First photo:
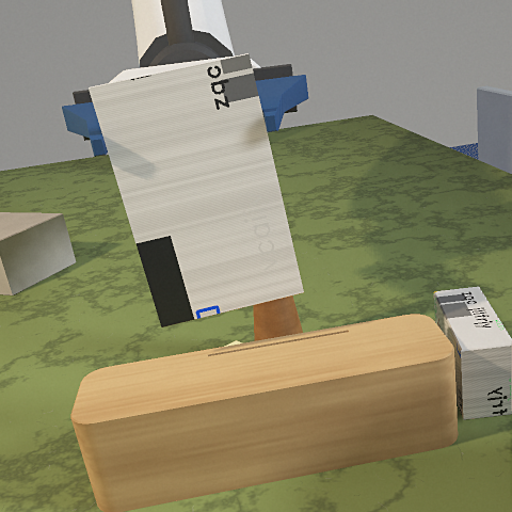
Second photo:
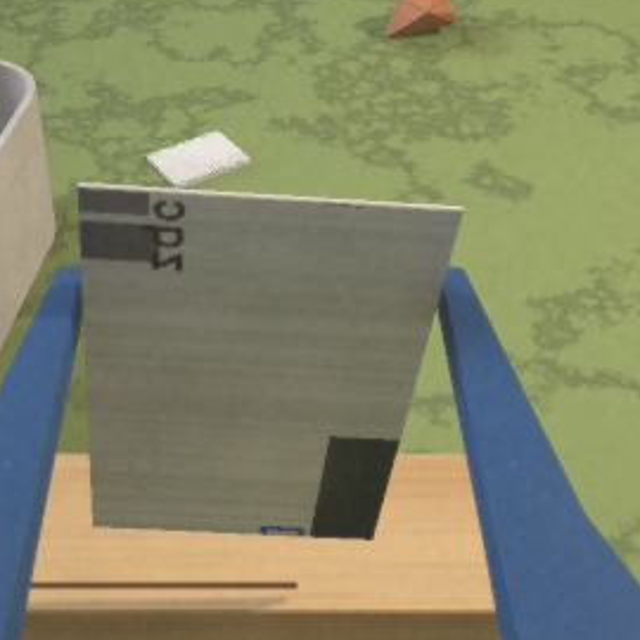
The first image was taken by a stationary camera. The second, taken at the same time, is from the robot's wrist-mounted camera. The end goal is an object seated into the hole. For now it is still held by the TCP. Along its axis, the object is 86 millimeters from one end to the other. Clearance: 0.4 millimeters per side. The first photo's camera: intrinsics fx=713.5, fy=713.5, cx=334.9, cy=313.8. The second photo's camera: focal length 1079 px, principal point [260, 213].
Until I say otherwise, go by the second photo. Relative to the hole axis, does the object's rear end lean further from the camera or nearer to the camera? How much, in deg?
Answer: Nearer, 6°

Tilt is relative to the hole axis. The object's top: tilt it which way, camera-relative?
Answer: Away from the camera.

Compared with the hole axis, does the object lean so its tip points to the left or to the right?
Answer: Left

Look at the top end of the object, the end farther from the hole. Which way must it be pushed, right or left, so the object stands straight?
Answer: Left

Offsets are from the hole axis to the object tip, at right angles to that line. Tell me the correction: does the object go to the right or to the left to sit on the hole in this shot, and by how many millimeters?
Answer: To the left, 14.8 millimeters

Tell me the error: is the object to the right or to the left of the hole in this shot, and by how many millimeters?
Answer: To the right, 14.8 millimeters
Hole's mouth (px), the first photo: [279, 343]
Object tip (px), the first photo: [233, 309]
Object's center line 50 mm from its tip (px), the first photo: [198, 177]
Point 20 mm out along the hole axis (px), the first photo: [271, 295]
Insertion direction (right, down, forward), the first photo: [0.11, 0.91, 0.41]
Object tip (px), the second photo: [233, 532]
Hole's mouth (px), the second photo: [161, 585]
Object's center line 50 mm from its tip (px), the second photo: [252, 363]
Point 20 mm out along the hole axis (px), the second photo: [155, 522]
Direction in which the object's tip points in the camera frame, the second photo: [-0.08, 0.74, 0.67]
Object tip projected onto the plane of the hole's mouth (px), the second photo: [234, 584]
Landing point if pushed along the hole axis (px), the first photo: [240, 350]

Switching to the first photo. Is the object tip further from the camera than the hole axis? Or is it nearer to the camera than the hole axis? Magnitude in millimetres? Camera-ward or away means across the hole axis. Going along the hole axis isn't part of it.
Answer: Nearer, 0.3 mm
